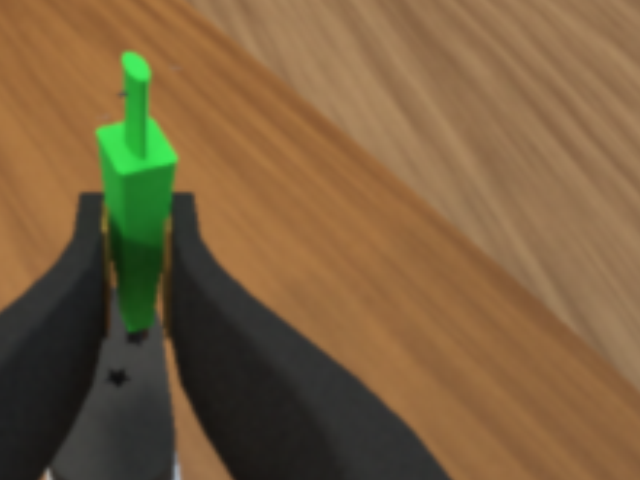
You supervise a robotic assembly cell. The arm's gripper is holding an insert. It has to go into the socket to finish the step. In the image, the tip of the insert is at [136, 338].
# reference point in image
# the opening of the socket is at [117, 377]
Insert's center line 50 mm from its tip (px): [136, 87]
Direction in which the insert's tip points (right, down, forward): [0.00, 0.77, 0.64]
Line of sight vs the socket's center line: 40°
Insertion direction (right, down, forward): [0.01, 0.80, 0.59]
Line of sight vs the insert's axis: 39°
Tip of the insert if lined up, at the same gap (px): [116, 345]
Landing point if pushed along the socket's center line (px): [136, 370]
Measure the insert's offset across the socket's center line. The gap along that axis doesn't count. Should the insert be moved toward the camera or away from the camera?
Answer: toward the camera
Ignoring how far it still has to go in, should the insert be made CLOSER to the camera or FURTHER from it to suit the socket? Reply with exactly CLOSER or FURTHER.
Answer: CLOSER
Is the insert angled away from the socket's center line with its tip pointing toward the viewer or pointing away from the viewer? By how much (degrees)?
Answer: Away, 3°
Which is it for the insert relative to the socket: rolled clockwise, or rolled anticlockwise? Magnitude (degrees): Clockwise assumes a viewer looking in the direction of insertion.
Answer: Hard to tell from this view: somewhere between 14° clockwise and 25° anticlockwise. A closer look or another angle would help.
